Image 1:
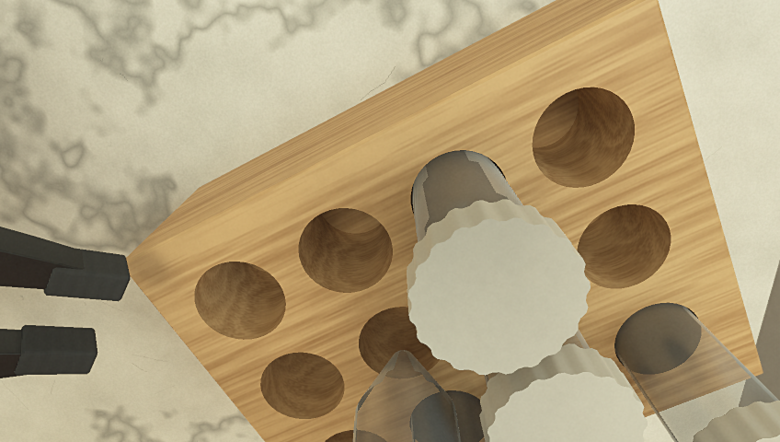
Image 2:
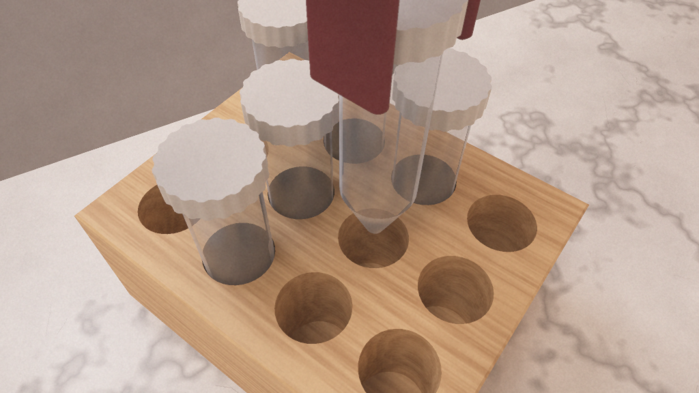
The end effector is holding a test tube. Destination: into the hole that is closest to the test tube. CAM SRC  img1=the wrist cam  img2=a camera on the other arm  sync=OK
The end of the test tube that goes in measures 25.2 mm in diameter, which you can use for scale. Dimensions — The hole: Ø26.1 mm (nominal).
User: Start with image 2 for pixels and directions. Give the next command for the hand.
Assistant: It's lined up and straight, so guide it straight in.
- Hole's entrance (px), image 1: (401, 343)
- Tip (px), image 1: (402, 359)
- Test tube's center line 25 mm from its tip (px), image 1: (405, 425)
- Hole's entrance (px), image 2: (373, 237)
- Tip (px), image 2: (374, 226)
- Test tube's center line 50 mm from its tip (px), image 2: (383, 126)
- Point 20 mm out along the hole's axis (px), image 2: (376, 204)
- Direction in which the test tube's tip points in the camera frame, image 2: [-0.02, 0.61, 0.80]
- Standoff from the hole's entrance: 6.8 mm
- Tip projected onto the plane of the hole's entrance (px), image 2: (373, 236)
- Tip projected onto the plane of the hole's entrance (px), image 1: (402, 344)
